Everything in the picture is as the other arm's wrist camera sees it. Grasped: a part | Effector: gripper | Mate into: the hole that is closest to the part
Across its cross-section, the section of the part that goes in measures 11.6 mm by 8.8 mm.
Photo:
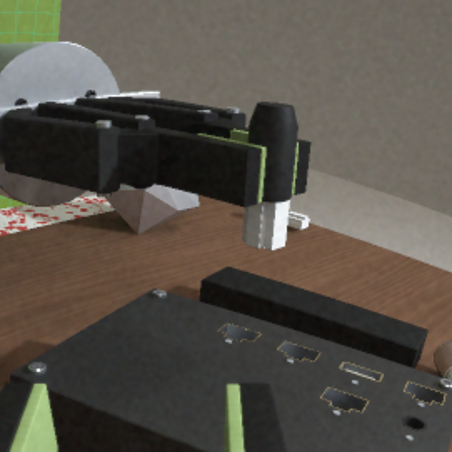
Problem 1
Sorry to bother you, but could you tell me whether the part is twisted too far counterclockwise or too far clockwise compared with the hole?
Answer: Clockwise

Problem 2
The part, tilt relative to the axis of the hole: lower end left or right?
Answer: right

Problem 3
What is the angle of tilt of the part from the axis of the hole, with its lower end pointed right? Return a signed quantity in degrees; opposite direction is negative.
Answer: 3

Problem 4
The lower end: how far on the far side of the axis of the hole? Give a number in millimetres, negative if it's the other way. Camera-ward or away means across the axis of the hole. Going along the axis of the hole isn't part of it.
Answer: 1
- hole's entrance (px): (239, 332)
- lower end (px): (263, 243)
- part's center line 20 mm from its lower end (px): (269, 180)
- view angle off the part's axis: 71°
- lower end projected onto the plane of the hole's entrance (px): (249, 332)
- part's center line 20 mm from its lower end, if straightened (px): (272, 180)
